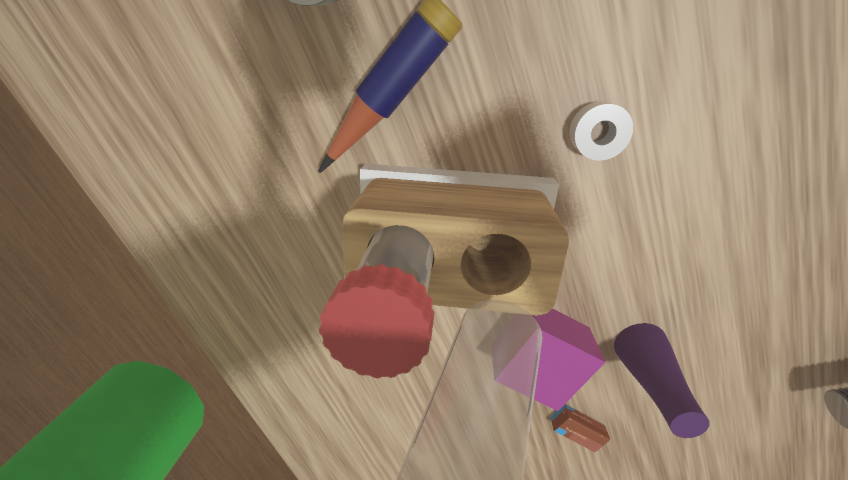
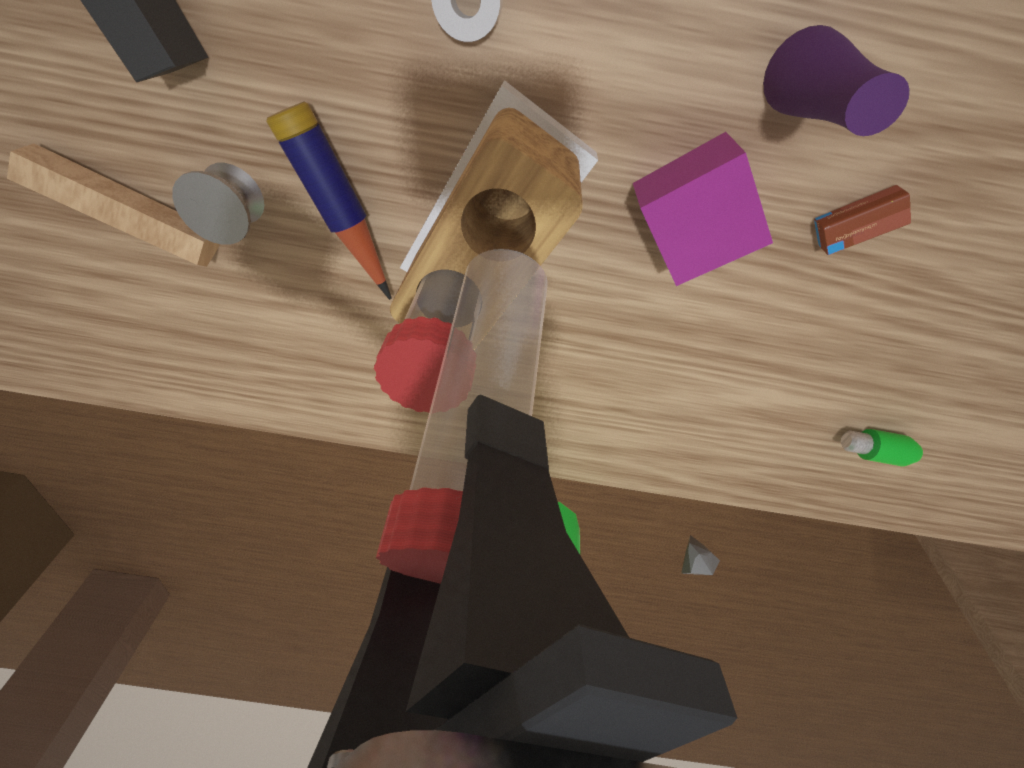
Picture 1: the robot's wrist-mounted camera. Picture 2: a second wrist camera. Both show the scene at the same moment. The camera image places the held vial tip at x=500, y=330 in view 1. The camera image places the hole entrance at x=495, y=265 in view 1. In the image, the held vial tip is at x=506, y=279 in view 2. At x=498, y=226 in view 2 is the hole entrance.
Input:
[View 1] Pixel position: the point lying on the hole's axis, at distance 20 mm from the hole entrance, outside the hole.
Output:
x=499, y=292
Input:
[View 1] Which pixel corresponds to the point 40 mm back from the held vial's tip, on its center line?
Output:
x=471, y=436
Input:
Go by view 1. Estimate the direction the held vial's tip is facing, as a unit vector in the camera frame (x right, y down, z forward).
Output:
[0.34, -0.47, 0.82]
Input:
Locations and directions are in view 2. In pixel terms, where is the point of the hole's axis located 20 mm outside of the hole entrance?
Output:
x=492, y=251
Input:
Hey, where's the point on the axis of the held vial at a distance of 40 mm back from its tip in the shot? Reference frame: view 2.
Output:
x=487, y=383
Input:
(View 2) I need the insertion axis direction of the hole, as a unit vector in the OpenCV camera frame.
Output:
[0.08, -0.66, 0.75]
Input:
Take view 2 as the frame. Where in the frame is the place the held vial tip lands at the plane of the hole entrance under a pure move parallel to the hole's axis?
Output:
x=514, y=235
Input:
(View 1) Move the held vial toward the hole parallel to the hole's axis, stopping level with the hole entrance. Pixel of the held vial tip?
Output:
x=494, y=280
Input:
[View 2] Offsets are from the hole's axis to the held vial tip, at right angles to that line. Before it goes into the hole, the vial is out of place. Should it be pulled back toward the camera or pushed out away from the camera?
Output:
Pulled back
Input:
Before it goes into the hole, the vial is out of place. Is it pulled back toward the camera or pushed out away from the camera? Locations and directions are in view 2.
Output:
Pushed out
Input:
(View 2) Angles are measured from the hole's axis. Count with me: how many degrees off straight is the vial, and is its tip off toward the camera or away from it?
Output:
15 degrees, toward the camera.
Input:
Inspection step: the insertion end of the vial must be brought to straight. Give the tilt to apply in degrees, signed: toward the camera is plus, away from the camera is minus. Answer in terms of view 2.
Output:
-15°
